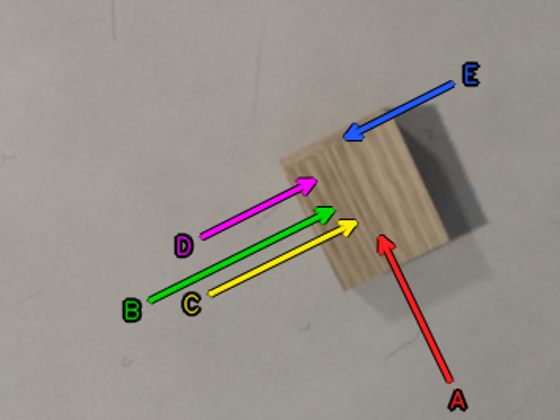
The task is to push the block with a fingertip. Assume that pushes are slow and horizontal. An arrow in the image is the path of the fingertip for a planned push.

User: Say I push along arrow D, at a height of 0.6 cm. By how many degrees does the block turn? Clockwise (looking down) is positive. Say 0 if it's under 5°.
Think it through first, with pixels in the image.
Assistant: The push goes from (202, 236) to (313, 181).
In the image, it goes mostly right.
The center of mass is at (362, 199).
The push's line passes above the center of mass.
Pushing right, above the center of mass, turns it clockwise.
Answer: 26
